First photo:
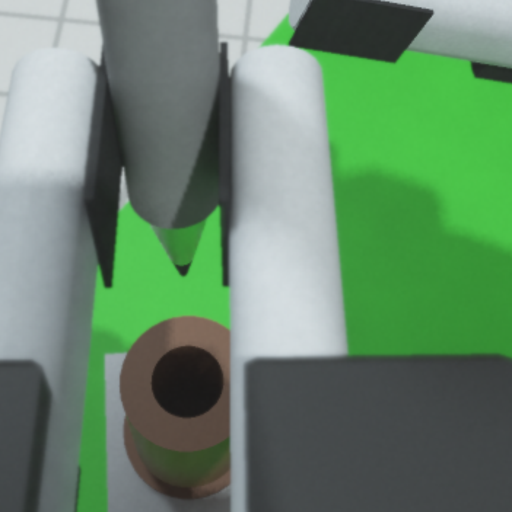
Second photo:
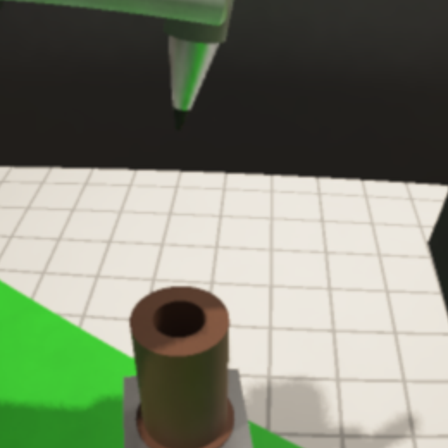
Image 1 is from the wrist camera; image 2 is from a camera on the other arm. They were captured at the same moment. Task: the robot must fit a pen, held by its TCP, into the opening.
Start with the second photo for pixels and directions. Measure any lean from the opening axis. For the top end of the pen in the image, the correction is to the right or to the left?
left

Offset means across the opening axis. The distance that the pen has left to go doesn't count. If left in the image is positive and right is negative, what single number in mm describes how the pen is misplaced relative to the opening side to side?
-1.5 mm

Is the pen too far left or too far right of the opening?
right

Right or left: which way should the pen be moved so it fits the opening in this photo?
left

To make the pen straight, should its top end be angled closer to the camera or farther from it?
It should be angled closer to the camera.

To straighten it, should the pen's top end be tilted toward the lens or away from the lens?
Toward the lens, 2 degrees.

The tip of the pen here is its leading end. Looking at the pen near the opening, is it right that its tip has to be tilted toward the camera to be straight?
No
